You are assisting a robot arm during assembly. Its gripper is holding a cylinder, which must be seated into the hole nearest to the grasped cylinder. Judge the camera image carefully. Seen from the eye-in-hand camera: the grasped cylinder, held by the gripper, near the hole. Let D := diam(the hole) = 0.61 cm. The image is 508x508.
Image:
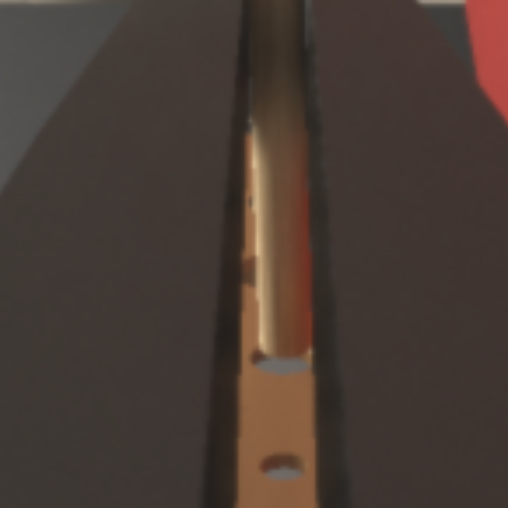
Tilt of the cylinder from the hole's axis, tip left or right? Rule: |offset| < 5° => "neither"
neither
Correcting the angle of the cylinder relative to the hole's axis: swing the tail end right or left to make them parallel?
Right
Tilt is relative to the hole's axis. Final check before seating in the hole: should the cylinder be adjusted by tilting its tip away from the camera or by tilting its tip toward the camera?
It should be adjusted by tilting its tip 6° toward the camera.
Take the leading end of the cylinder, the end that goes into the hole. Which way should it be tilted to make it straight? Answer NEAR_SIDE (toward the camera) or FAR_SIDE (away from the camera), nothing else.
NEAR_SIDE
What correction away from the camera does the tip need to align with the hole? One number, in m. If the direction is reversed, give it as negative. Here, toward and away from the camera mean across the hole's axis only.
0.0006
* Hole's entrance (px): (283, 357)
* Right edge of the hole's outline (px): (313, 357)
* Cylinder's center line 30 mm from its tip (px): (277, 72)
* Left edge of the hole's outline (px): (252, 357)
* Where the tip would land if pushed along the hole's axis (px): (285, 360)
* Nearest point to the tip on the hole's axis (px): (283, 341)
